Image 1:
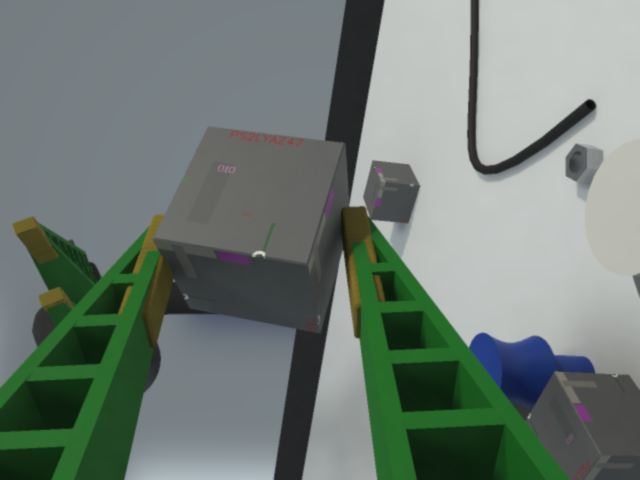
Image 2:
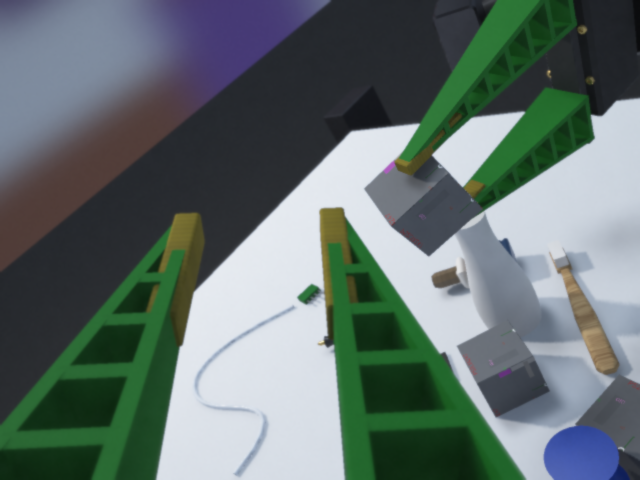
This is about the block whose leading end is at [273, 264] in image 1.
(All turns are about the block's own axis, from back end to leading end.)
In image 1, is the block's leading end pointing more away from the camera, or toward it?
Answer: Away

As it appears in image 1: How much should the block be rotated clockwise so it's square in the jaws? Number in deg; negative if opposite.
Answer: -17
